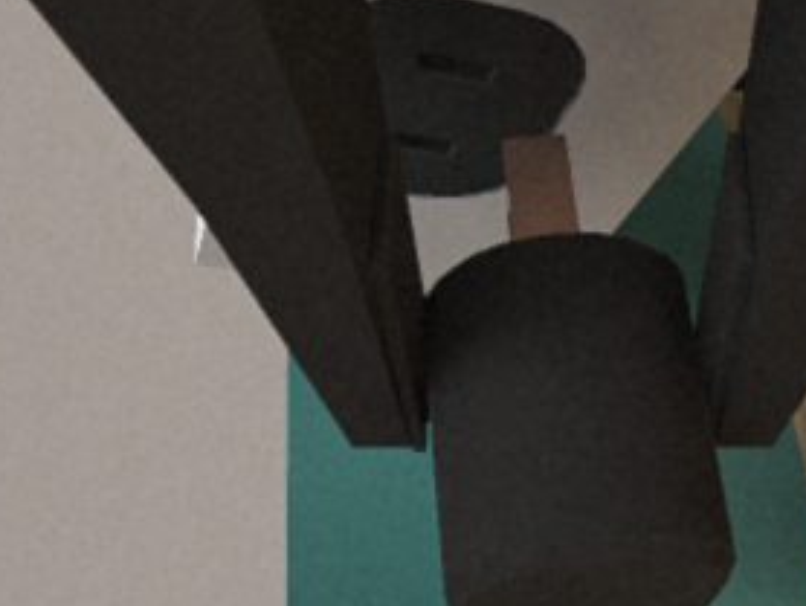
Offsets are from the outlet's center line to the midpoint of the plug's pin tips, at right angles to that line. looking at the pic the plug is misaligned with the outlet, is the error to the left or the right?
to the right
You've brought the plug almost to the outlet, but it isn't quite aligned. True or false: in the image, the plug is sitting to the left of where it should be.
False
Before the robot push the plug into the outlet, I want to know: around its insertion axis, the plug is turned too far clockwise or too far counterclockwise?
Too far counterclockwise
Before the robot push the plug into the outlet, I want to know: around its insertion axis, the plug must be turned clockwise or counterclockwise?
Clockwise
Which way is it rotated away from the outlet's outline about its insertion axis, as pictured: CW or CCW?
CCW
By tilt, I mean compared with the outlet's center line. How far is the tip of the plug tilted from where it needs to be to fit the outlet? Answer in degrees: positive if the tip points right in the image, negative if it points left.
-3.2°
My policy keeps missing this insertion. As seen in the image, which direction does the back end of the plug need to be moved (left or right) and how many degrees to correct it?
Left, 3.2 degrees
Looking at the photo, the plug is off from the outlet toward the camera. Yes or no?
No
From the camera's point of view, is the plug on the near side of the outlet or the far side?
The far side.
